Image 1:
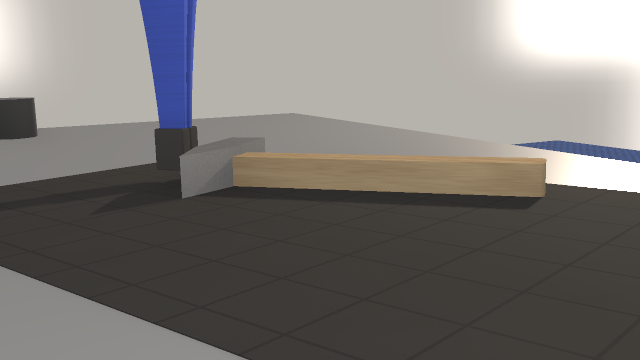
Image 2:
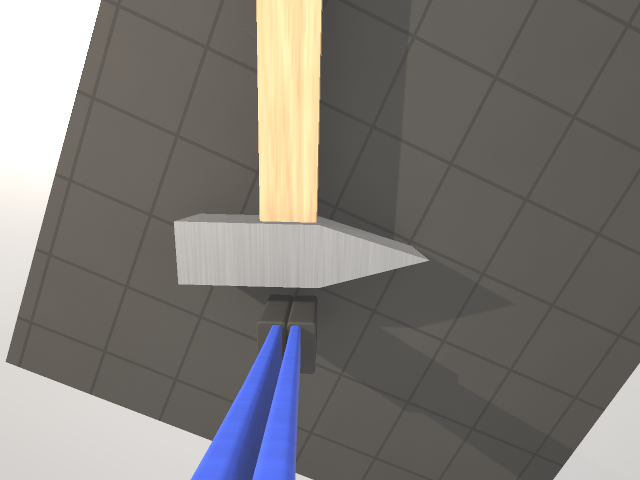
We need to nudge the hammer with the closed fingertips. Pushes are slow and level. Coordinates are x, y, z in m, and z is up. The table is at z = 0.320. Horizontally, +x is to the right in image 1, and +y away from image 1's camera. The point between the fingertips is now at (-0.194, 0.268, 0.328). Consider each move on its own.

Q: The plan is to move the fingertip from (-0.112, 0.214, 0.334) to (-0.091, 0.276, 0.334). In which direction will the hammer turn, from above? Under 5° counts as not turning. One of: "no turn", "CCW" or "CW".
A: CCW

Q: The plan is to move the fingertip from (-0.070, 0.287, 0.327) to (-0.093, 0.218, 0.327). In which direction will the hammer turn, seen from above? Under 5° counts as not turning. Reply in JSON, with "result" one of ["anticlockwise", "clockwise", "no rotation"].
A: {"result": "clockwise"}

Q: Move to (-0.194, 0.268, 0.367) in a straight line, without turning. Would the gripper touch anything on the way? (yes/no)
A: no

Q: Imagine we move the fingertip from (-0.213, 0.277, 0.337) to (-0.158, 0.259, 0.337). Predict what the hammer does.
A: It slides along with almost no turn.

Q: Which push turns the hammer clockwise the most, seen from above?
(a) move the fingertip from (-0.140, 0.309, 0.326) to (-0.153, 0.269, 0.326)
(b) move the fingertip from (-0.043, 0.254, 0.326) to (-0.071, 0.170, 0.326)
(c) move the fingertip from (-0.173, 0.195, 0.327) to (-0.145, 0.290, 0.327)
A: (b)

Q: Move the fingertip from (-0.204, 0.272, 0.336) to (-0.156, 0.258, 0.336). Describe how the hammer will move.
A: It slides along with almost no turn.

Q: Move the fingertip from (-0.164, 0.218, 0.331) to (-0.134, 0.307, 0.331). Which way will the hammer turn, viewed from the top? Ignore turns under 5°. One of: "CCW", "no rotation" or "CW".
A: CCW

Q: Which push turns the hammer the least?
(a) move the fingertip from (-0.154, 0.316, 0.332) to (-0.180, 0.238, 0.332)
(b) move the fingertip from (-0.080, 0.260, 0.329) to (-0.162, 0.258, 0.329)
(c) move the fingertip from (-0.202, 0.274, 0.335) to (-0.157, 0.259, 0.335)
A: (c)
